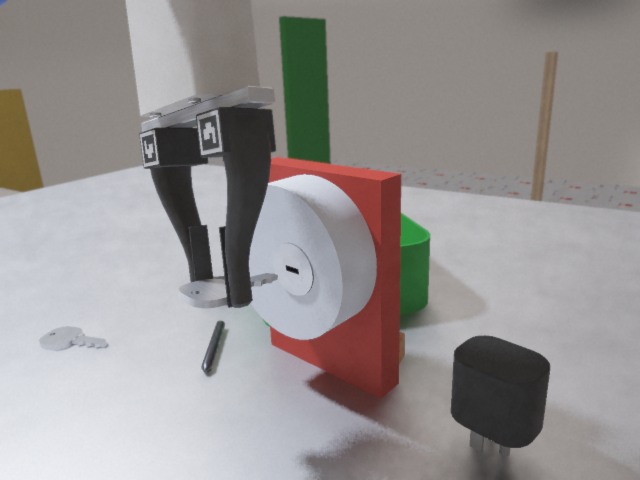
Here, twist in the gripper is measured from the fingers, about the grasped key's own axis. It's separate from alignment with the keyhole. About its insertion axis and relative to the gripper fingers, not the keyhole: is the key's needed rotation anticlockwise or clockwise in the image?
anticlockwise
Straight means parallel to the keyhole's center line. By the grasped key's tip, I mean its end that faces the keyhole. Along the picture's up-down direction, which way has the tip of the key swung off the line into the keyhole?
Downward
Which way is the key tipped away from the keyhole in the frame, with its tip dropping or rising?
dropping
